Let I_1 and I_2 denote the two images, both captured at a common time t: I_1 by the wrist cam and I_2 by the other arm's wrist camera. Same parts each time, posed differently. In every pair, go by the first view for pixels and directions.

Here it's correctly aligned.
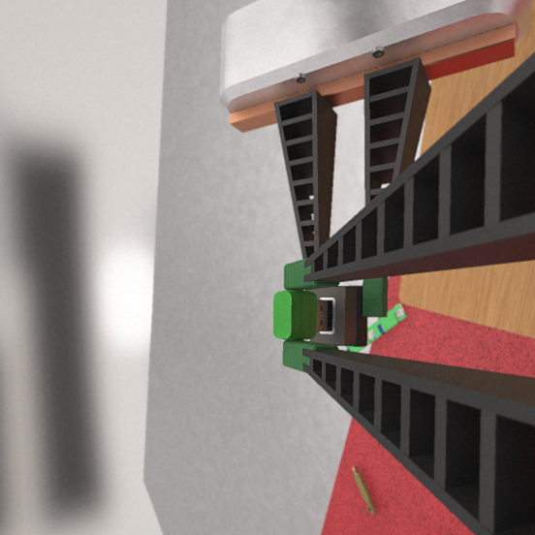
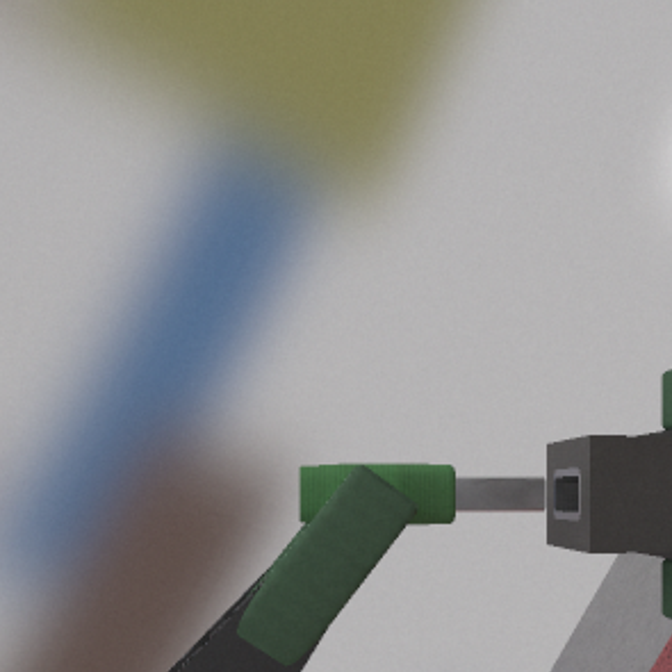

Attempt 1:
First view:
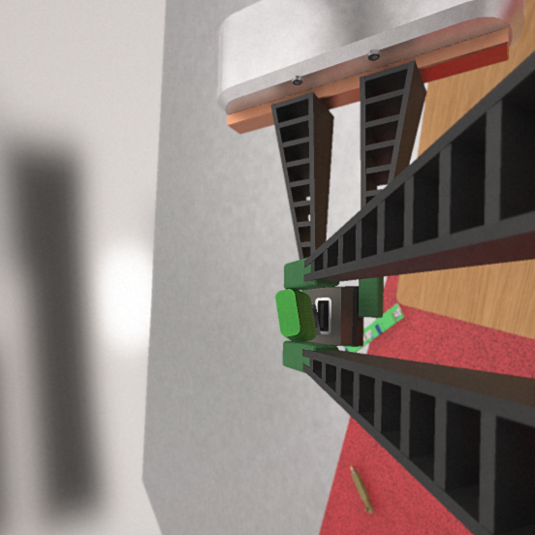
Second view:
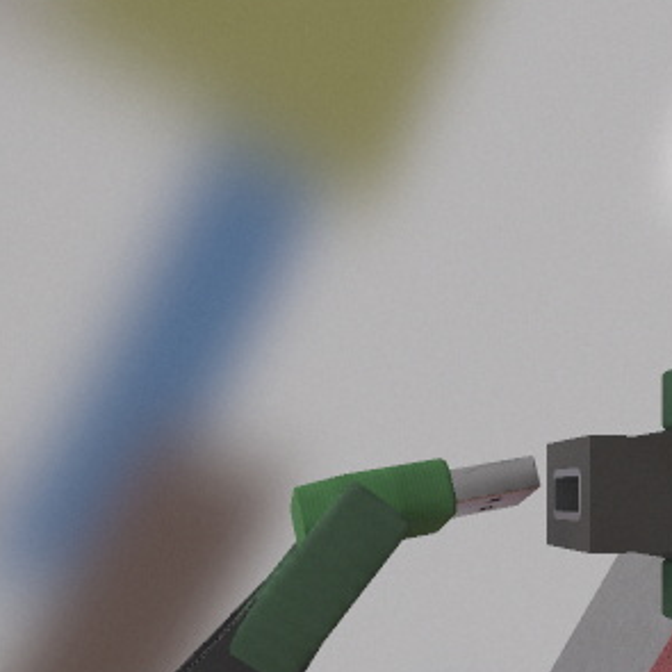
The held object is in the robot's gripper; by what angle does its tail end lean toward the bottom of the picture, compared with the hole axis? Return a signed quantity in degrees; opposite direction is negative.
-5
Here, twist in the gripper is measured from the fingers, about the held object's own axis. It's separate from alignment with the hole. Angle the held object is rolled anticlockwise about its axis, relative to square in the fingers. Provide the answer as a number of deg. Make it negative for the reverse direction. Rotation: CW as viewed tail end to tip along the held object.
+12
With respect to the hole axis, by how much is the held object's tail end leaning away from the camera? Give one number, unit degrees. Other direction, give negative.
-11
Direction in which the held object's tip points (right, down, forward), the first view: [0.35, 0.09, 0.93]
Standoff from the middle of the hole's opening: 5.4 mm

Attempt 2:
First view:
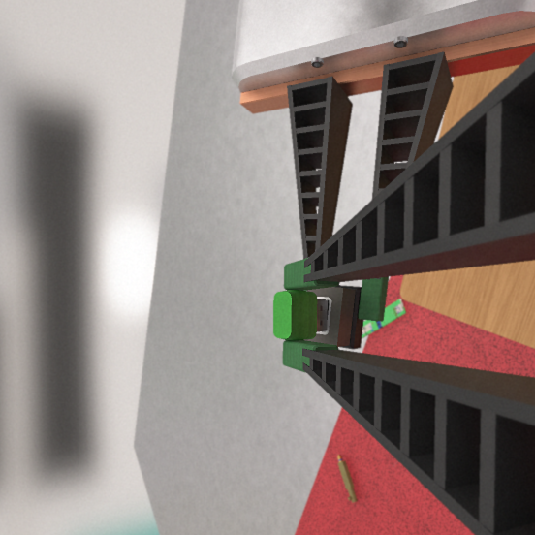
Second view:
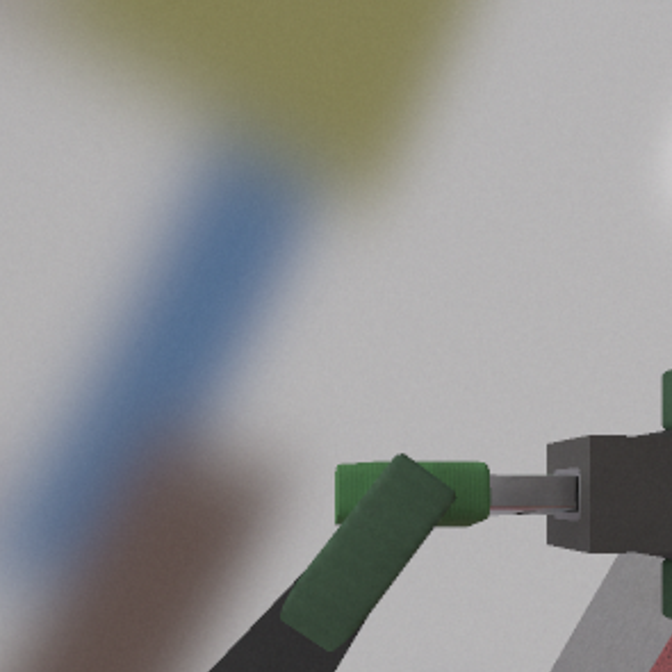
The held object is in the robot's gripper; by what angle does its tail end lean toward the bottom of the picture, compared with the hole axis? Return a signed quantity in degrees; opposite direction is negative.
0
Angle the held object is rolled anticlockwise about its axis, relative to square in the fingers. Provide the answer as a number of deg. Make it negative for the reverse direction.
0
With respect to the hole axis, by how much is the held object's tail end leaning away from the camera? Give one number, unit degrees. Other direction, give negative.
0
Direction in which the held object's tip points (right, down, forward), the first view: [0.52, 0.00, 0.86]
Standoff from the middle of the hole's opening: 0.1 mm
